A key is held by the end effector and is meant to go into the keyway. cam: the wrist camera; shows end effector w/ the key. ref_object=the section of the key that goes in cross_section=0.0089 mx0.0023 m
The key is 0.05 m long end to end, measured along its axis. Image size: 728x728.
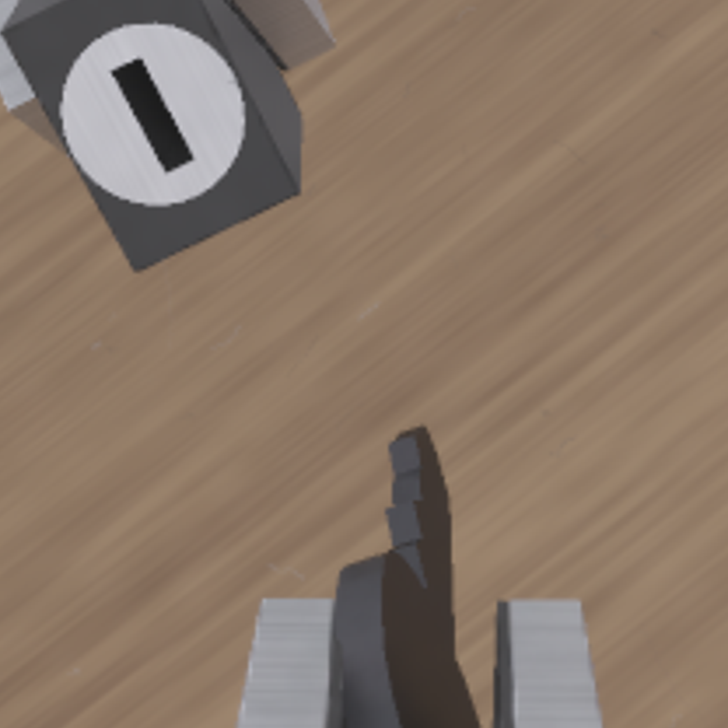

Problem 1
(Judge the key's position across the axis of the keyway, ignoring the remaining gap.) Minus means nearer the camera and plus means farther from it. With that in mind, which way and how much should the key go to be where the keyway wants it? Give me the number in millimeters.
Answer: -23.2 mm
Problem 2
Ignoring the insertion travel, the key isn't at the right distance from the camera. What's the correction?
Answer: Bring it closer to the camera.
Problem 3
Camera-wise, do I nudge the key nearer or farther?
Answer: nearer
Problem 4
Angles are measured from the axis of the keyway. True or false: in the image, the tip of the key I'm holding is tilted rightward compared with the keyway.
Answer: True
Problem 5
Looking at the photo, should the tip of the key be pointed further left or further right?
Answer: It should be pointed further left.
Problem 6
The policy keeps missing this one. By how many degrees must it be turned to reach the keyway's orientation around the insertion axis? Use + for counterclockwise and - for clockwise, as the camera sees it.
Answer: 4°
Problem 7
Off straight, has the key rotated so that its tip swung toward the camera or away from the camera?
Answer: Toward the camera
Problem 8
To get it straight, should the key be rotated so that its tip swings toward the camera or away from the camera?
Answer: Away from the camera
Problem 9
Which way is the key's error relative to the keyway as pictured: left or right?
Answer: Right
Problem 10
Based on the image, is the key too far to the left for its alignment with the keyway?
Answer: No
